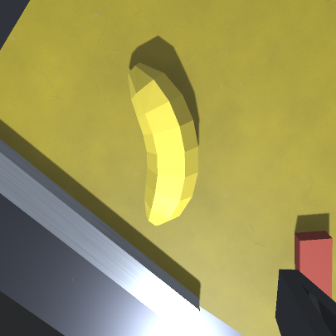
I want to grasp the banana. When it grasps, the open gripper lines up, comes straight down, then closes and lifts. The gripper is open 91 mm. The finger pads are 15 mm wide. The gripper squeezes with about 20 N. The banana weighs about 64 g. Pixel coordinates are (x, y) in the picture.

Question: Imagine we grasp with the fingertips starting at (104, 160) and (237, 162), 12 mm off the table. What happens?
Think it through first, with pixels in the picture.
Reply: Way in: clear.
The fingers overlap it by 18 mm from their tips.
Width at the pads: 34 mm
Once gripped, the pads press on it head-on.
Weight: about 64 g
Center of mass: (165, 149), 13 mm horizontally from the middle of where it's gripped
The pads can hold that.
Answer: It's held firmly, and lifts cleanly.
